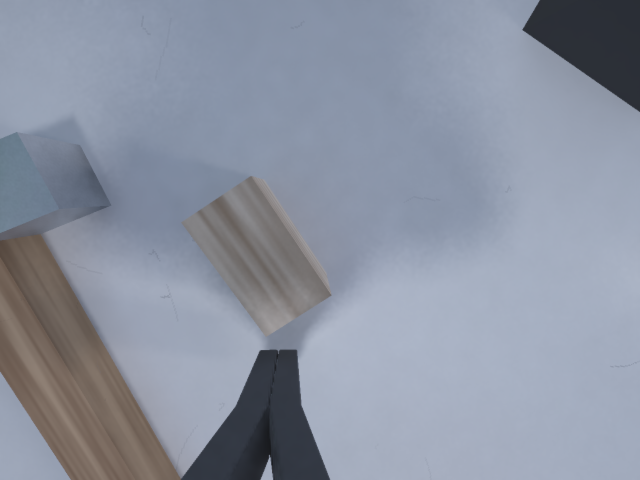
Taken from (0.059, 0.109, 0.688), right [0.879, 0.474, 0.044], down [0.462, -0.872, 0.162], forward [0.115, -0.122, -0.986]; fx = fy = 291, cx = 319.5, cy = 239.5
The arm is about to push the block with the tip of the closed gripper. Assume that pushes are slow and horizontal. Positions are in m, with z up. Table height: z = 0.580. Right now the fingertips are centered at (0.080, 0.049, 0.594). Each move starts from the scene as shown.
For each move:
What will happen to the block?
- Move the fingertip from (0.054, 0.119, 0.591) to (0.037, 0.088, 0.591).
It slides, and turns counterclockwise by about 50° (seen from above).
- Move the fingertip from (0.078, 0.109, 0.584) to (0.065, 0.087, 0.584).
It slides, and turns clockwise by about 35° (seen from above).
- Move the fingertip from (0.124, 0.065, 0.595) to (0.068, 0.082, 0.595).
It slides along with almost no turn.
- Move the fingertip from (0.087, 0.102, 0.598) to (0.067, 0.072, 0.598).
It slides, and turns clockwise by about 55° (seen from above).
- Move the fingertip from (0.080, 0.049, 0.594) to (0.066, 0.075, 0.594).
It slides along with almost no turn.
